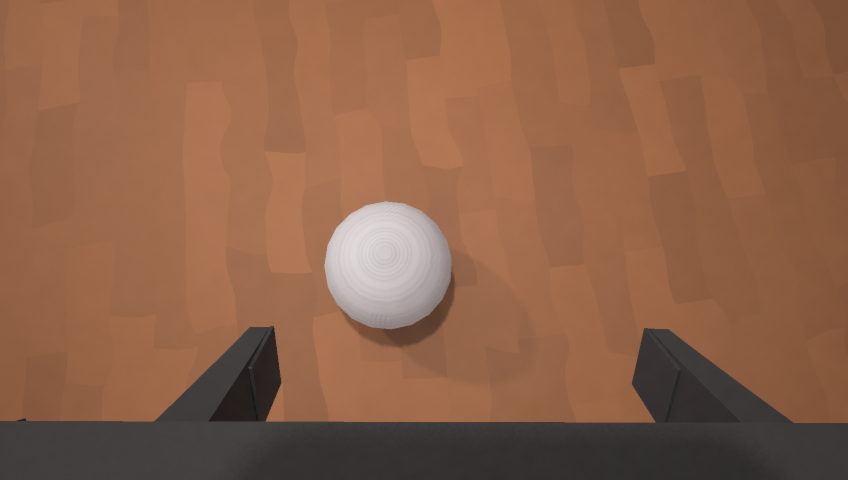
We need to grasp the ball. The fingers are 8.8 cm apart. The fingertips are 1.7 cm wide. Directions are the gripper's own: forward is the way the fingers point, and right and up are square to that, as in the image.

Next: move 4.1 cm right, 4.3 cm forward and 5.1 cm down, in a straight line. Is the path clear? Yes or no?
Yes

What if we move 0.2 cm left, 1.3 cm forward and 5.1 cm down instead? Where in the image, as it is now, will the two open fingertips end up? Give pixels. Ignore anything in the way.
(299, 467) and (581, 468)

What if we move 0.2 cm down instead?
(278, 360) and (636, 361)

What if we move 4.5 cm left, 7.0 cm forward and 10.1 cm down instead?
(247, 443) and (437, 443)

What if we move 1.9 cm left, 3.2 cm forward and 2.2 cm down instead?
(254, 351) and (525, 352)

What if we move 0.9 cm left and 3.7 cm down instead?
(258, 467) and (578, 468)

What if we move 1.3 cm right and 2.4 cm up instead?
(324, 267) and (713, 269)

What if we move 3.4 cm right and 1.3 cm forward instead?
(416, 326) and (739, 328)
